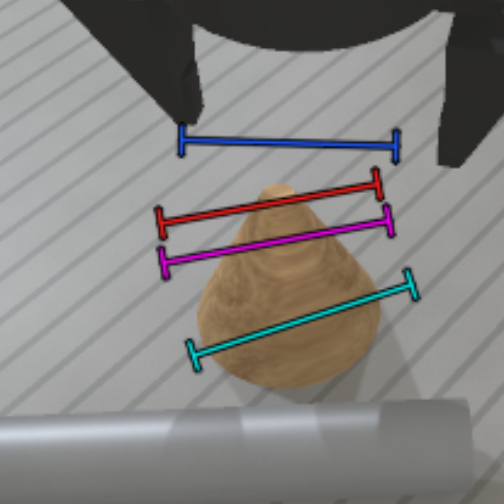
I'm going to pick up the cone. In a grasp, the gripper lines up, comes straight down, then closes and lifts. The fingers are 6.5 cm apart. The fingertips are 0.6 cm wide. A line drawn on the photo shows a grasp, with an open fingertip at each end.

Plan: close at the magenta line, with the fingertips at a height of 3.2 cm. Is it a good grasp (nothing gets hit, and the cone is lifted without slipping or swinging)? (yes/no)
yes
